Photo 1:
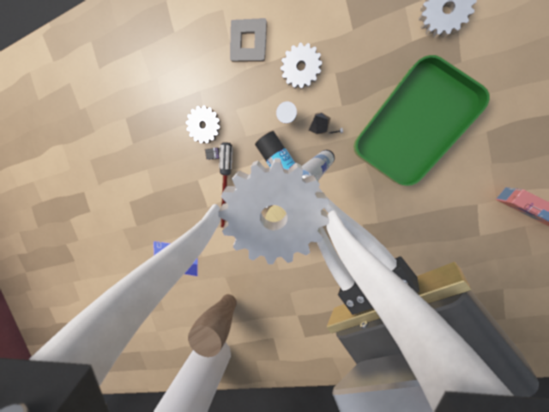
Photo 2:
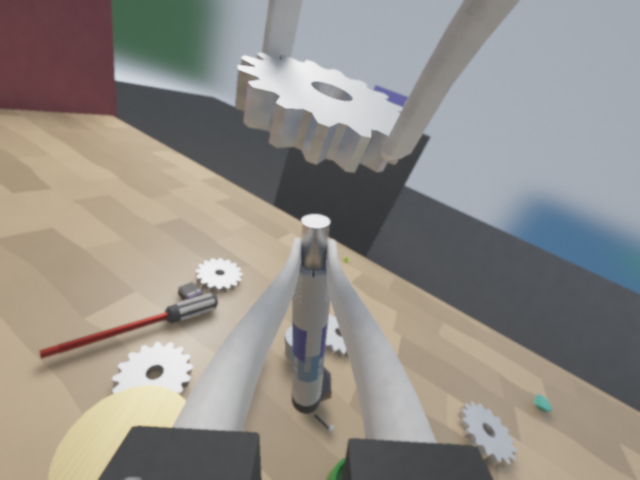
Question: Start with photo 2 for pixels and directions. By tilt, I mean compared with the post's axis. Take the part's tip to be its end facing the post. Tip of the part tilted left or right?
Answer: Left
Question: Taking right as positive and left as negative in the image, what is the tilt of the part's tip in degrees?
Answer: -15°
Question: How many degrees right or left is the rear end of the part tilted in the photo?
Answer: 15° right.
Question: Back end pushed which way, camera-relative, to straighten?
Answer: Away from the camera.
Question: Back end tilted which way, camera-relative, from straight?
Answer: Toward the camera.
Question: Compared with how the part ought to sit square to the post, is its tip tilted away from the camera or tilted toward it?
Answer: Away from the camera
